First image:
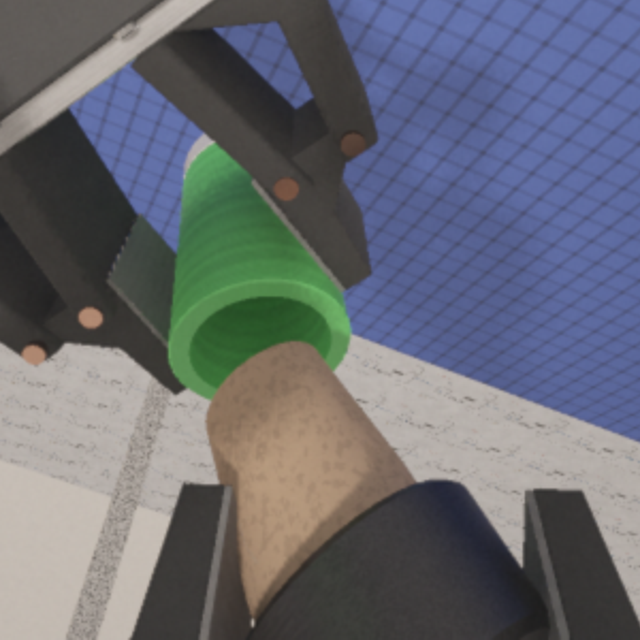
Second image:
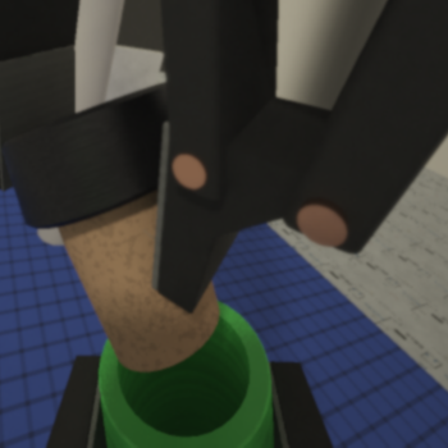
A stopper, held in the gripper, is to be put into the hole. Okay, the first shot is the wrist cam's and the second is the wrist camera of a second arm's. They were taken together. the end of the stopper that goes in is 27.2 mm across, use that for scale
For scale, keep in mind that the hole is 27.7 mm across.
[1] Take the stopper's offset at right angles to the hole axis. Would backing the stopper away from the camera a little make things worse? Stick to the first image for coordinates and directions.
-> No

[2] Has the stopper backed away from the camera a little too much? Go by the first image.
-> No

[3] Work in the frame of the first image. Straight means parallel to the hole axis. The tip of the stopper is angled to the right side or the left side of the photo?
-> It is angled to the left side.

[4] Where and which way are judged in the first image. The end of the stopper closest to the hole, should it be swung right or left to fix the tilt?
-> It should be swung right.

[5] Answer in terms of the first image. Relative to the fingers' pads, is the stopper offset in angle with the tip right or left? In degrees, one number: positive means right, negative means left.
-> -33

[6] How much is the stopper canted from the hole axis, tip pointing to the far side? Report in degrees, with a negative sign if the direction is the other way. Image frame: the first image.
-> -1

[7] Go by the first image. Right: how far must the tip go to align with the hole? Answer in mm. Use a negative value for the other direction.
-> 0

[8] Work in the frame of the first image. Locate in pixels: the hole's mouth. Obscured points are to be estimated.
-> [261, 347]

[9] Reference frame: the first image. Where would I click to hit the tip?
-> [265, 392]

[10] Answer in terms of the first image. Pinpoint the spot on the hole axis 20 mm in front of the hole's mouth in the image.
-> [269, 462]

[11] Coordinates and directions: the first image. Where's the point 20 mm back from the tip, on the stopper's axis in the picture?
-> [323, 515]

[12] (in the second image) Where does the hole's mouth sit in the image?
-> [182, 358]

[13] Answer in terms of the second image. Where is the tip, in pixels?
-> [167, 325]

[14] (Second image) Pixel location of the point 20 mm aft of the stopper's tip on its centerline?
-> [132, 227]

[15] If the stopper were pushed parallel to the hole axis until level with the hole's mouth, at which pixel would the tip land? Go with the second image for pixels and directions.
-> [171, 371]

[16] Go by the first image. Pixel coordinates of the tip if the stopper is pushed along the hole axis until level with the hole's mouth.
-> [261, 335]
